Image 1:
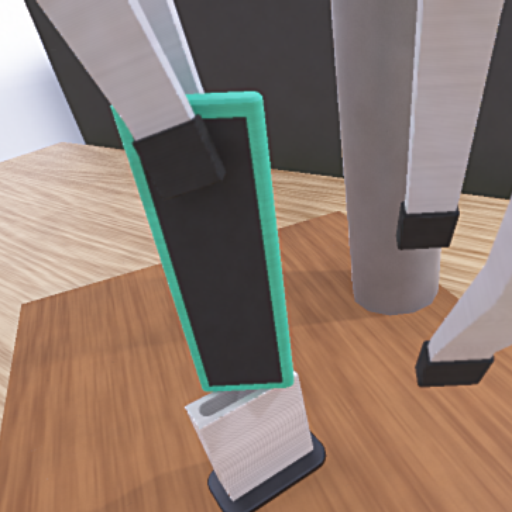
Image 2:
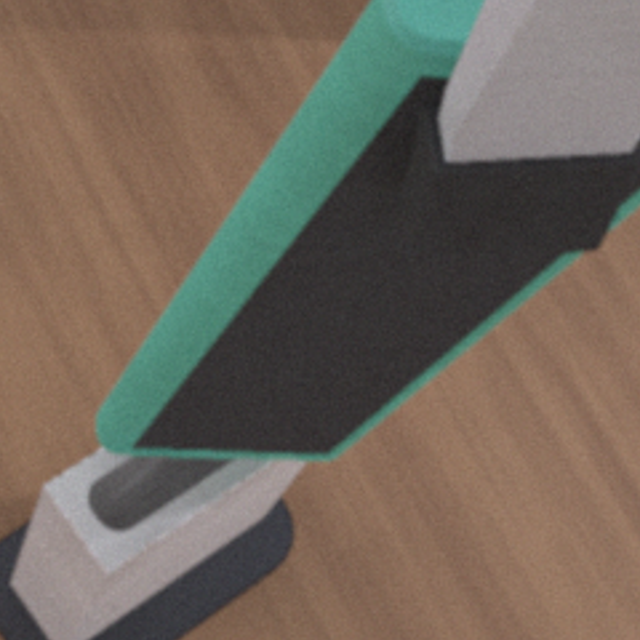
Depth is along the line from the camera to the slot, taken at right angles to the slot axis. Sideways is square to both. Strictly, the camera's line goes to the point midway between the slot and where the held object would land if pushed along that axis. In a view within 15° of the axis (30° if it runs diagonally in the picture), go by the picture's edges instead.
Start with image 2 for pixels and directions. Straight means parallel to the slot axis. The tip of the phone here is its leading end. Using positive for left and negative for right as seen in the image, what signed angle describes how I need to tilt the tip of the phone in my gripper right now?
-5°

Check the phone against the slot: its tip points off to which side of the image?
Left

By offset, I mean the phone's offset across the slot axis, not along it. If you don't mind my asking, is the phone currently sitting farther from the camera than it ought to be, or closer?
farther

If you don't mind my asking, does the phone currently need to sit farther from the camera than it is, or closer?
closer

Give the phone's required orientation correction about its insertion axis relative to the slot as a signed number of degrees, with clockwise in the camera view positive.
-33°

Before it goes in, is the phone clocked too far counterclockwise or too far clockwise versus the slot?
clockwise

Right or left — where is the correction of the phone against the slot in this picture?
Left

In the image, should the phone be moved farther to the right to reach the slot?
No
